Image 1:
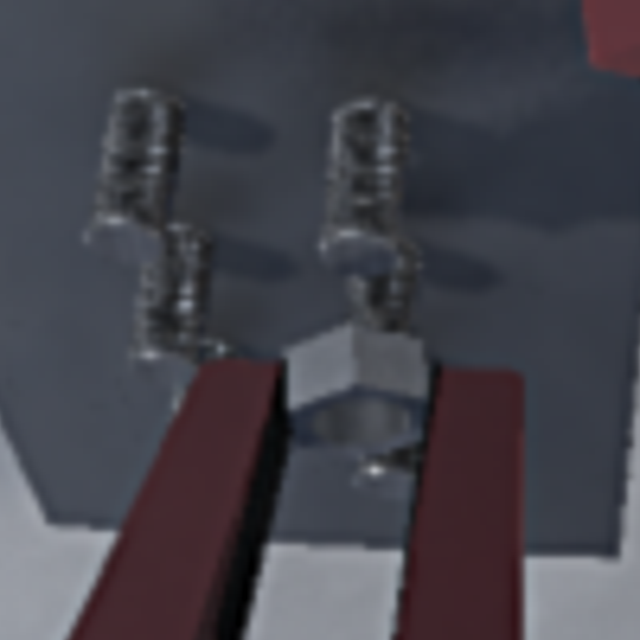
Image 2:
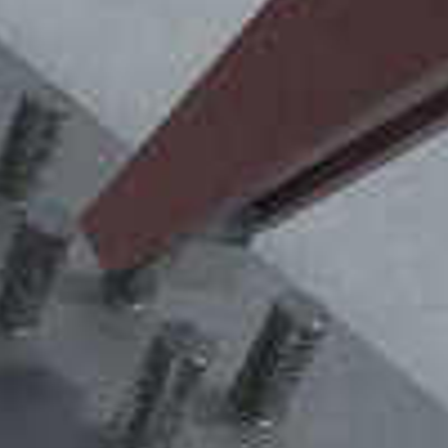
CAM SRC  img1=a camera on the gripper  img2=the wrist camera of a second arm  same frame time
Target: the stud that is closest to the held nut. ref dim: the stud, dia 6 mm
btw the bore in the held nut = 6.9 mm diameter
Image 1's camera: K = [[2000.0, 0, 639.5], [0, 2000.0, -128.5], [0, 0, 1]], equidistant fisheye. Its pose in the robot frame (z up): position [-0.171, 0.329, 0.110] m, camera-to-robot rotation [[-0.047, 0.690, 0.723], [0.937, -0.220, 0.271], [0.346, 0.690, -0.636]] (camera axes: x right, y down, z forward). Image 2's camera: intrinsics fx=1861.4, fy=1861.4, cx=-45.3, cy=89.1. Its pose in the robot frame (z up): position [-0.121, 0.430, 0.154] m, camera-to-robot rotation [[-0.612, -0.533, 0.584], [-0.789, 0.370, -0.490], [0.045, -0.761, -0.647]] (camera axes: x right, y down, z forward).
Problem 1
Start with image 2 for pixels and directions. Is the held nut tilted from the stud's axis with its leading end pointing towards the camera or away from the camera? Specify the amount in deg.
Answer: Away, 7 degrees
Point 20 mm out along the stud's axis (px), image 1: (333, 508)
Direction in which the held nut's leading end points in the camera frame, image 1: [-0.14, -0.71, 0.69]
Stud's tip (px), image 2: (189, 338)
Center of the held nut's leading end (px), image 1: (356, 361)
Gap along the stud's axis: 6.4 mm
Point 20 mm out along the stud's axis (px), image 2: (279, 149)
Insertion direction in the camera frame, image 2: [-0.32, 0.84, 0.43]
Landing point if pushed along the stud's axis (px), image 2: (158, 312)
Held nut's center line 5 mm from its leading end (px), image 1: (360, 422)
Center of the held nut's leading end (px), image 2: (185, 254)
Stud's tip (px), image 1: (358, 257)
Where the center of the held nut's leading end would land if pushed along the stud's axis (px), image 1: (363, 285)
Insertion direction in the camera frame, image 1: [0.00, -0.72, 0.69]
